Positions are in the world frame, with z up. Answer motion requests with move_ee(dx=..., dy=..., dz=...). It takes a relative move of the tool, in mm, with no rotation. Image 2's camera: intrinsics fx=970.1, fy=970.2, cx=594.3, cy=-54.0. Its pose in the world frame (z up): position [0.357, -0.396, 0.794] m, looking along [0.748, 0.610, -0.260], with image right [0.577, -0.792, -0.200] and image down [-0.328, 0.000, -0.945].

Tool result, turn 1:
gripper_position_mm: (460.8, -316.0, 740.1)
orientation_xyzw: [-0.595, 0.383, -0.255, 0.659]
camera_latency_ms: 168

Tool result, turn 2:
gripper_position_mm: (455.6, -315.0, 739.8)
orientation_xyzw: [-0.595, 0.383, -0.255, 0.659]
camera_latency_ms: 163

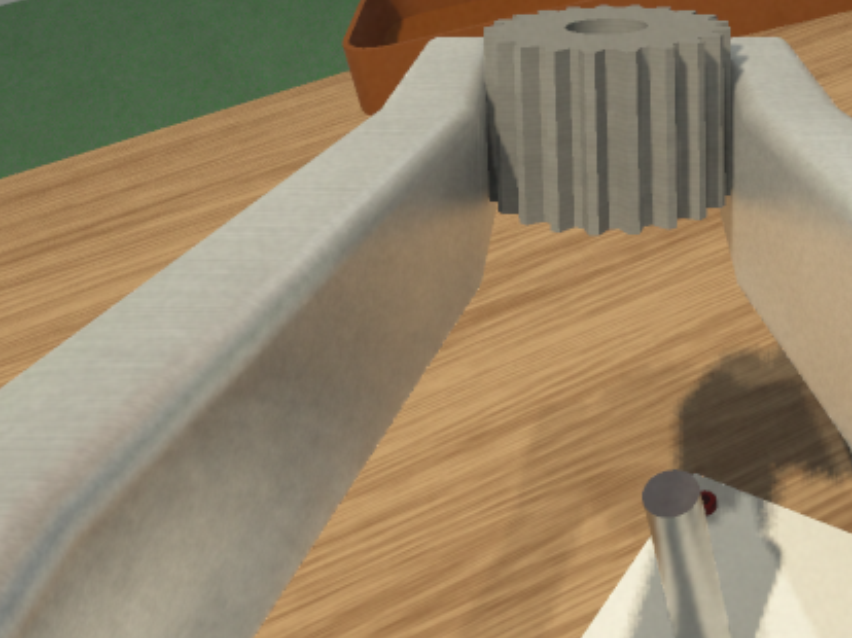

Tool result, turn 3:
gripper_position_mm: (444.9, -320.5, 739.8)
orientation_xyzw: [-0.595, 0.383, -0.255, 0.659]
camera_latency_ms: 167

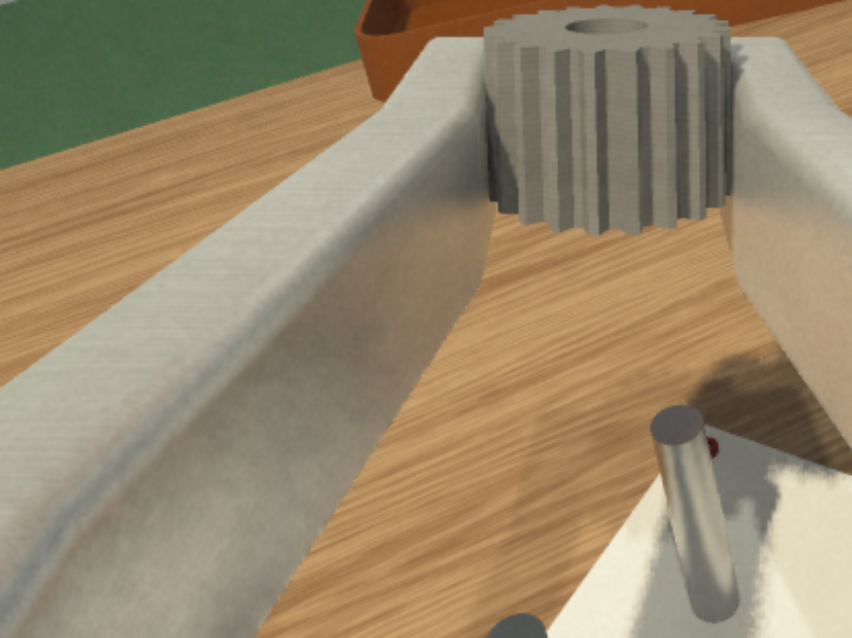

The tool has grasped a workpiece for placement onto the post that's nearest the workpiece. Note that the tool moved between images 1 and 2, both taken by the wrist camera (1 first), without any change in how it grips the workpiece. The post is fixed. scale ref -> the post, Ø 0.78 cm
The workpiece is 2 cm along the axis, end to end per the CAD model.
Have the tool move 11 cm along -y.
move_ee(dx=0.0, dy=-110.0, dz=0.0)

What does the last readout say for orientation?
[-0.595, 0.383, -0.255, 0.659]
